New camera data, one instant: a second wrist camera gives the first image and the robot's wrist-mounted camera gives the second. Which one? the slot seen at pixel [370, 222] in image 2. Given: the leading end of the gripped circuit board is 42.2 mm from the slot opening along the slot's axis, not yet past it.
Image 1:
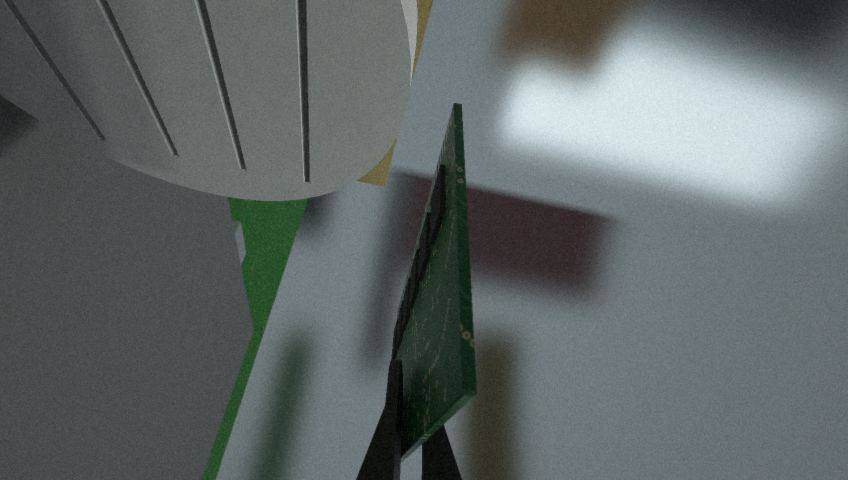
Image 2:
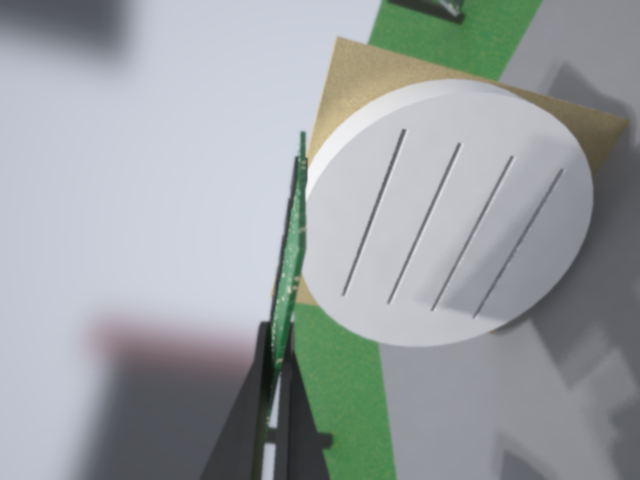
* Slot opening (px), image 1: (304, 95)
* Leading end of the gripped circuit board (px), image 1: (419, 241)
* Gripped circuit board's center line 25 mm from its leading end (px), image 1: (414, 321)
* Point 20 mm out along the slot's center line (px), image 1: (288, 140)
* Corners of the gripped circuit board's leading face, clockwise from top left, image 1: (451, 112), (458, 113), (402, 307), (398, 307)
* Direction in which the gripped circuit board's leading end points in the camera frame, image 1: [0.03, -0.79, 0.61]
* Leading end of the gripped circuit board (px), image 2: (283, 247)
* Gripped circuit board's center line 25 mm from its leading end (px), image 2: (280, 299)
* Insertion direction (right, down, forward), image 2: [-0.06, -0.53, 0.85]
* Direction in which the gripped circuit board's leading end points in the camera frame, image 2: [-0.03, -0.63, 0.78]
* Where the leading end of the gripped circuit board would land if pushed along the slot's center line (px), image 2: (285, 195)
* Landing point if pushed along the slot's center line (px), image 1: (427, 136)
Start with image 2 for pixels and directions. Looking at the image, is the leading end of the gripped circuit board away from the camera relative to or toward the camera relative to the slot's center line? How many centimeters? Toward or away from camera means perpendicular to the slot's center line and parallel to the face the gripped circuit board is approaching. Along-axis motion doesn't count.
2.1 cm toward
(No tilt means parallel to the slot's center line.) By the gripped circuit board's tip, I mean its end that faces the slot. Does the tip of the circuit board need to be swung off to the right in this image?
No.
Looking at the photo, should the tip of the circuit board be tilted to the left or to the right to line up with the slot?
To the left.
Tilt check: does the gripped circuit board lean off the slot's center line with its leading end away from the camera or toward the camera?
Toward
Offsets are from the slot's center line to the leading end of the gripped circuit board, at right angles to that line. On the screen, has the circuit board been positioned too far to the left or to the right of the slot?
It has been positioned too far to the left.
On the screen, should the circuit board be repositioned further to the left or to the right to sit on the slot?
It should be repositioned further to the right.
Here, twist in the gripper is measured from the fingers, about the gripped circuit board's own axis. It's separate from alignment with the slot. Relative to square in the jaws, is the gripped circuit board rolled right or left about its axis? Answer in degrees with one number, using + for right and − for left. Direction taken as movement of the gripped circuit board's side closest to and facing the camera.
10
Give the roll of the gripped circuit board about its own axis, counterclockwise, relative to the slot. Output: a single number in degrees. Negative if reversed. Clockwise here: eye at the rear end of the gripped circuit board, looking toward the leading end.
5
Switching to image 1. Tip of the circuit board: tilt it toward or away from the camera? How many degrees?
Toward, 7°
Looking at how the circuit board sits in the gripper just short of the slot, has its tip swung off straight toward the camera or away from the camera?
Its tip has swung 7° away from the camera.
